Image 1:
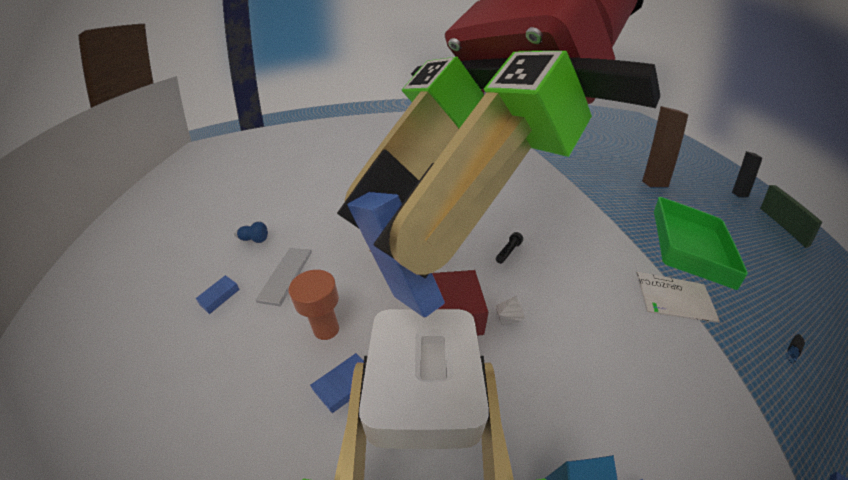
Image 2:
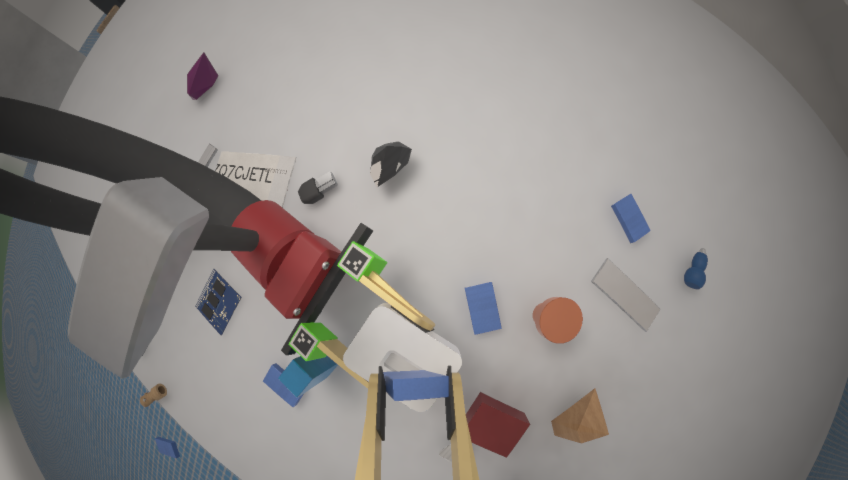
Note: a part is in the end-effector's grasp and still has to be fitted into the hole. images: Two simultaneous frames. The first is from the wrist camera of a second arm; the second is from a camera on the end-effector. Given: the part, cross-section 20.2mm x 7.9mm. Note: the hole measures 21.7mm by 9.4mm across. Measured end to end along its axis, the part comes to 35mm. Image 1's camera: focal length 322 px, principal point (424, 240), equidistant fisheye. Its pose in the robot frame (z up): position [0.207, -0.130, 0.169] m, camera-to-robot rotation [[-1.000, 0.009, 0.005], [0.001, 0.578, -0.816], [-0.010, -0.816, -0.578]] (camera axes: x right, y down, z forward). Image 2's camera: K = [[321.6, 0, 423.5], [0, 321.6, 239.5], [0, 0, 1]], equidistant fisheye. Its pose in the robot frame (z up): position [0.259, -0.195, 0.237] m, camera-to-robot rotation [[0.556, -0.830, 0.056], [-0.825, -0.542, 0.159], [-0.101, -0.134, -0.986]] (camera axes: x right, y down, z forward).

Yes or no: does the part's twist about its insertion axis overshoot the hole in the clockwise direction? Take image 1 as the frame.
No
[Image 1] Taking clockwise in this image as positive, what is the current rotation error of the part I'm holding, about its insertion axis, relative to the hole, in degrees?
-35°
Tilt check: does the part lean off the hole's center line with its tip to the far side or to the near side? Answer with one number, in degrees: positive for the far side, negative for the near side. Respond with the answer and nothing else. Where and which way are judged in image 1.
-5
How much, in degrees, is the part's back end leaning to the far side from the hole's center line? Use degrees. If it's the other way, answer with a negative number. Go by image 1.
5
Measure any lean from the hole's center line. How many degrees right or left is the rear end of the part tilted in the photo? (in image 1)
21° left.
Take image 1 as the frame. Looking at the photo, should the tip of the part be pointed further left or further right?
It should be pointed further left.
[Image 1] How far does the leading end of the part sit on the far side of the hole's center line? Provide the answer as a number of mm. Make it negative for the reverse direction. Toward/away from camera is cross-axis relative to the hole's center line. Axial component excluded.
-0.7
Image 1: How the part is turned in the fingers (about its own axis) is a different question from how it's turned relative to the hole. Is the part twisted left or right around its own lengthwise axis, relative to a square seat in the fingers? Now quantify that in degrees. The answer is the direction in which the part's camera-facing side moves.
2° right
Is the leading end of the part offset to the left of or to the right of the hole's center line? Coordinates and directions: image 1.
left
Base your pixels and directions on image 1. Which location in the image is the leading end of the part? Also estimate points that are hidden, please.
(417, 299)
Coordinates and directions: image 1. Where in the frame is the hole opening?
(433, 353)
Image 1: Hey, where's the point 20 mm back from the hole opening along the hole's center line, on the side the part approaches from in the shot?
(434, 314)
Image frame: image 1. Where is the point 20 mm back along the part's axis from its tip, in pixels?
(391, 245)
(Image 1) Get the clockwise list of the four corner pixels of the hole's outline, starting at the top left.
(420, 332), (444, 332), (447, 376), (420, 376)
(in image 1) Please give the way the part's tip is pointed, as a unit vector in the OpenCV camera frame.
[0.36, 0.85, 0.39]
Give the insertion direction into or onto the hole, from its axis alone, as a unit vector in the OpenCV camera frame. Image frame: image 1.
[0.00, 0.87, 0.50]
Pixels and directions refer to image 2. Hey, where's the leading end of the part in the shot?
(403, 379)
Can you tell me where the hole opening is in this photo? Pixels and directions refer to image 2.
(403, 370)
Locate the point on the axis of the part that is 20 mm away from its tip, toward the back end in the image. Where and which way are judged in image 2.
(413, 384)
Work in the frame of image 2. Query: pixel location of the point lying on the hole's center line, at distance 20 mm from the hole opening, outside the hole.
(400, 383)
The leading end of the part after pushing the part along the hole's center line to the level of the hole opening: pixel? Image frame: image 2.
(408, 362)
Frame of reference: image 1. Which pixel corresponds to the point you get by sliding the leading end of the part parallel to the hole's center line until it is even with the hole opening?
(418, 354)
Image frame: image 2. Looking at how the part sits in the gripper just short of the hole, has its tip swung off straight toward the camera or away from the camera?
Its tip has swung 19° away from the camera.
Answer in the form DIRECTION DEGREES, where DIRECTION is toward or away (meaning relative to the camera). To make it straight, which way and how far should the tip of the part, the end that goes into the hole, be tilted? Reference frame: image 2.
toward 19
